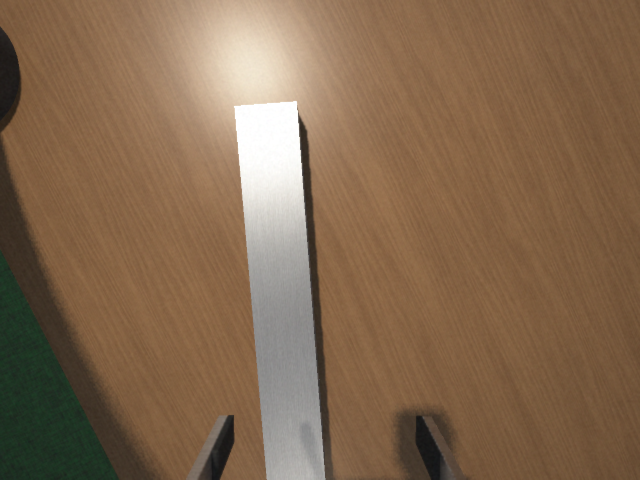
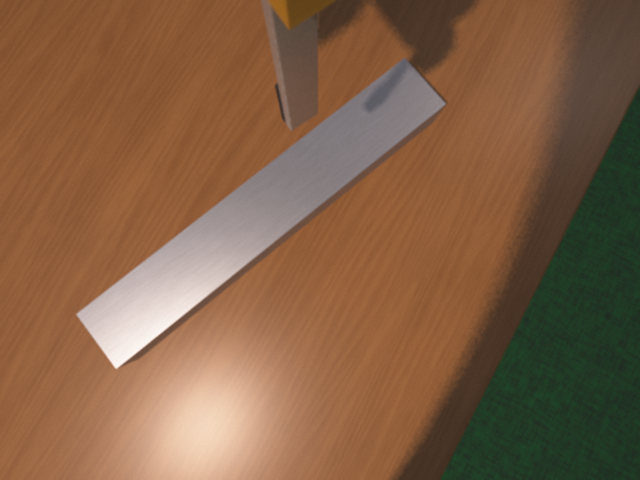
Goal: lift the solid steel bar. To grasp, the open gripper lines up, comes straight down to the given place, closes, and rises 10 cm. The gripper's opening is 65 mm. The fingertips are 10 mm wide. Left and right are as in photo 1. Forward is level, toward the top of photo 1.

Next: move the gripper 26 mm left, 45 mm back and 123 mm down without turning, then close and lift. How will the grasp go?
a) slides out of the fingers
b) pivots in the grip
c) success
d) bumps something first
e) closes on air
b

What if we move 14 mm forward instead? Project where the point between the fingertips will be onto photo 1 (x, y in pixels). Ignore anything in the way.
(324, 392)

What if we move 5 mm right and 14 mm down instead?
(336, 407)
